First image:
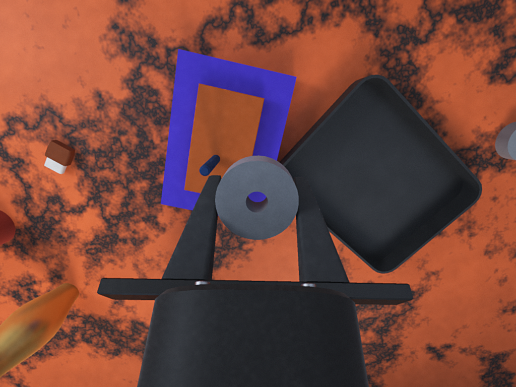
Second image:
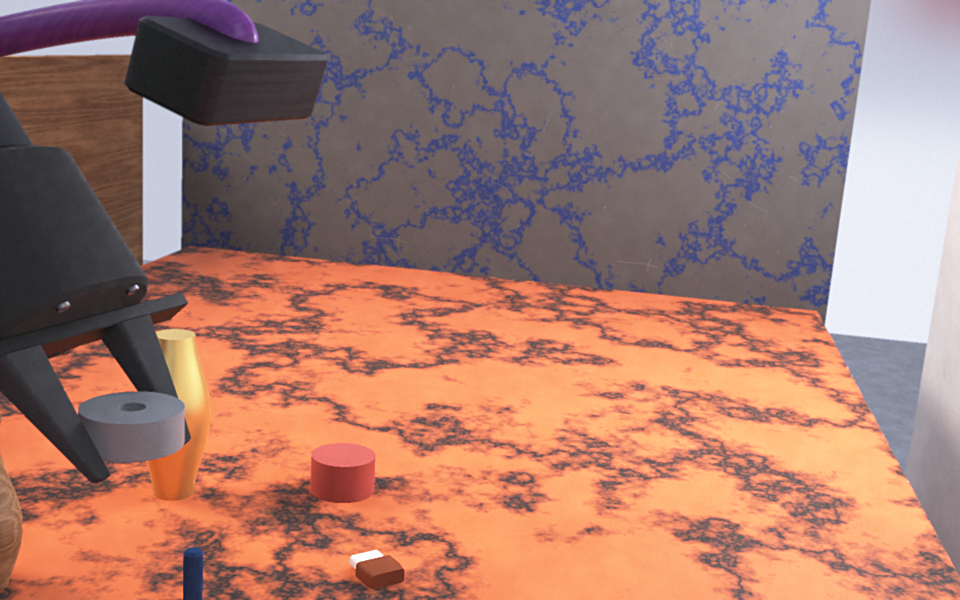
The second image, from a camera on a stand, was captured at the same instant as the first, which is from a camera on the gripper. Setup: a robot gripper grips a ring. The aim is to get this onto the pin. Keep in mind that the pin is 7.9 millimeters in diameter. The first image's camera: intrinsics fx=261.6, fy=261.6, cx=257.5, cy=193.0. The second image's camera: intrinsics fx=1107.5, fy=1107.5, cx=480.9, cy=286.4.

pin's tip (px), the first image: (204, 171)
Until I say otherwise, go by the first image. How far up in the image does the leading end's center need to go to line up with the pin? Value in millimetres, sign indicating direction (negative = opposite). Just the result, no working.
-1.8
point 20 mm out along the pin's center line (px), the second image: (193, 504)
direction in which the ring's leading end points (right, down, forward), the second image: [-0.07, 0.98, 0.21]
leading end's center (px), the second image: (132, 444)
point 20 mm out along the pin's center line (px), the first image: (198, 177)
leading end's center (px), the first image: (257, 192)
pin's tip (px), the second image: (193, 550)
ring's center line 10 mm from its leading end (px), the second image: (132, 418)
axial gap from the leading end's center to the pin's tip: 58.6 mm
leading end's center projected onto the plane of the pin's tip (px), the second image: (132, 590)
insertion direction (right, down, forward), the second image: [-0.07, 0.97, 0.22]
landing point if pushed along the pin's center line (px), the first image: (257, 168)
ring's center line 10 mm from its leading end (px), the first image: (257, 199)
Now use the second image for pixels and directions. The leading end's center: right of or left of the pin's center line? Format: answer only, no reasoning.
left
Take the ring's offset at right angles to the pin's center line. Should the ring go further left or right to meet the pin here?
right
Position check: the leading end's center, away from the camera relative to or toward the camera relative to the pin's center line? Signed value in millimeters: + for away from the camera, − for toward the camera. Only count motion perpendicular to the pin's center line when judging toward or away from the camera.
-30.3
